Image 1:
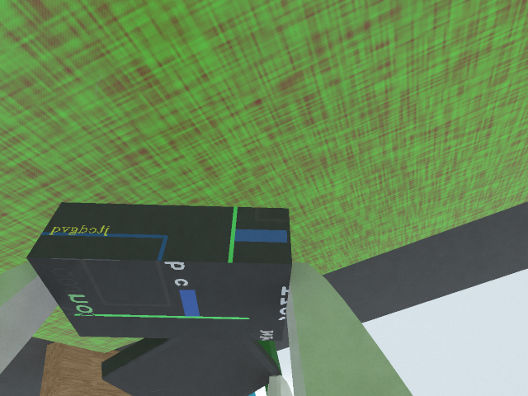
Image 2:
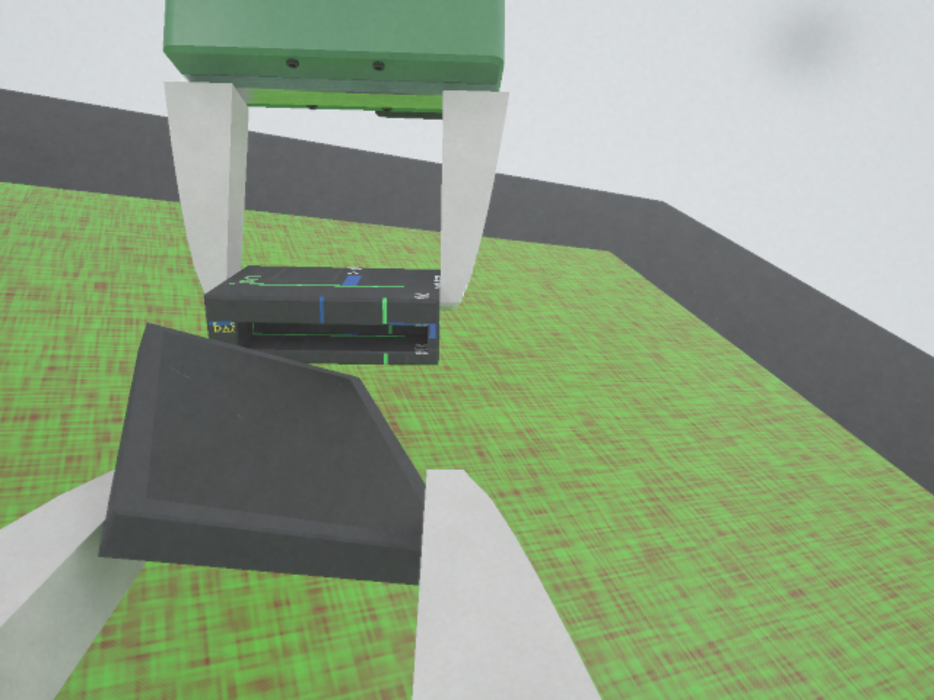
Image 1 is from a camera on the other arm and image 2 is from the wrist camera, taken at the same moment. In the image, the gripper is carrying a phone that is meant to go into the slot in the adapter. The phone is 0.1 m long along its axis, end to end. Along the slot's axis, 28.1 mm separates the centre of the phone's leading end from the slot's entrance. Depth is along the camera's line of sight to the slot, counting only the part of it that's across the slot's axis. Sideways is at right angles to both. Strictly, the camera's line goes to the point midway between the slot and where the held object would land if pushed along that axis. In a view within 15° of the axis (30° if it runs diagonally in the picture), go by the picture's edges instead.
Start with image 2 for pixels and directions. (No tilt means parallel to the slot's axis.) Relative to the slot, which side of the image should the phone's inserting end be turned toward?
Right
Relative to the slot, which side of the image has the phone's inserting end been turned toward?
Left
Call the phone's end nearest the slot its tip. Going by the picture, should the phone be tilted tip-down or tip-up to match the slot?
tip-down
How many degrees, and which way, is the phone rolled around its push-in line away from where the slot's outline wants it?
23° clockwise.
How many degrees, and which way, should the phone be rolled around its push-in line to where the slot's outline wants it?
23° counterclockwise.
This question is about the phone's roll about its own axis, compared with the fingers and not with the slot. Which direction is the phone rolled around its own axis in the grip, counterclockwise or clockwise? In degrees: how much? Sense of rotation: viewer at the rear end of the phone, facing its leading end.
Clockwise, 23°
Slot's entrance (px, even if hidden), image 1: (195, 307)
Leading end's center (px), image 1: (161, 335)
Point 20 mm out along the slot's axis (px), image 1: (199, 329)
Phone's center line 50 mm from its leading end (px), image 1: (204, 369)
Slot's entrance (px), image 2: (332, 338)
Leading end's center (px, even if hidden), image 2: (257, 364)
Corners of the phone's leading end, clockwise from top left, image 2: (148, 323), (357, 377), (349, 398), (140, 348)
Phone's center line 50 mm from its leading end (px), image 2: (275, 434)
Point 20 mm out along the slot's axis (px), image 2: (322, 356)
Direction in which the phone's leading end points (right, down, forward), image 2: [-0.38, -0.35, 0.86]
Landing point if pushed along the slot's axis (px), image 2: (278, 337)
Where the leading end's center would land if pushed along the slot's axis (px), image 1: (151, 306)
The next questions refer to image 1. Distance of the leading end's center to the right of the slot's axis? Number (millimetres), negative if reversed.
-18.2
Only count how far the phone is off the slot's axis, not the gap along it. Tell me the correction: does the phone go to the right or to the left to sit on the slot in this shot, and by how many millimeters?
To the right, 18.2 millimeters
